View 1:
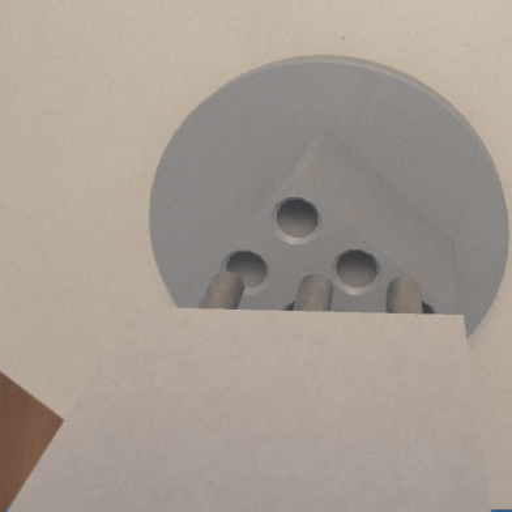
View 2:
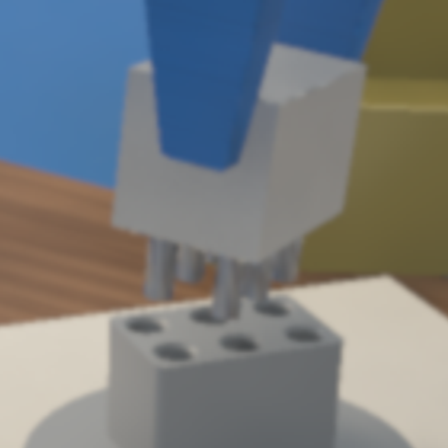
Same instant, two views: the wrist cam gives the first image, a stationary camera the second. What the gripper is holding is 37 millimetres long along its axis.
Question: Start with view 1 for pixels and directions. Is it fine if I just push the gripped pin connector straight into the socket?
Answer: No. Tilt the gripped pin connector's rear end 5° to the left and 2° toward the viewer, pivoting on its leading end. Roll it 40° clockwise, as seen from its rear end. Move the gripped pin connector 0.8 mm to the right and 0.8 mm away from the viewer. Then guide it straight in.
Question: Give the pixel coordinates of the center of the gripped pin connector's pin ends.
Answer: [315, 325]
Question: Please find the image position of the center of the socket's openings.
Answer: [329, 297]
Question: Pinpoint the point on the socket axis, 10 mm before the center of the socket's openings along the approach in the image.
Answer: [315, 344]
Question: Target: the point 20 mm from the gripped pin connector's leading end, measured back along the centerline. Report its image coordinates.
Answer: [288, 465]
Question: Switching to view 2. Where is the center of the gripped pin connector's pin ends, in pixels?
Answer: [221, 286]
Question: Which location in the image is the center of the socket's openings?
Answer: [226, 329]
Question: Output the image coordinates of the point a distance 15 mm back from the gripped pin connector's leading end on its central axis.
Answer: [233, 199]
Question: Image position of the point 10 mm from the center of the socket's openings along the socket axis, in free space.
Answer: [229, 272]
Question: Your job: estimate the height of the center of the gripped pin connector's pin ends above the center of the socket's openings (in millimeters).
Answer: 7.5 mm
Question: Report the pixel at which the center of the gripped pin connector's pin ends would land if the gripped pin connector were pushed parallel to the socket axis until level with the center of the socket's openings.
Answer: [219, 329]
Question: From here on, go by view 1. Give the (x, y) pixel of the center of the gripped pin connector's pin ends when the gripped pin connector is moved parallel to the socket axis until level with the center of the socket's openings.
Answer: [326, 291]
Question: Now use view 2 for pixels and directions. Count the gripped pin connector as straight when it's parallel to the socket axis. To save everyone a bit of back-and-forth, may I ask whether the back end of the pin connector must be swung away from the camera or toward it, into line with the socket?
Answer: Toward
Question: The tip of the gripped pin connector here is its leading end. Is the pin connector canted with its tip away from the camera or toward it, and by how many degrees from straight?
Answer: Tip toward the camera, 2°
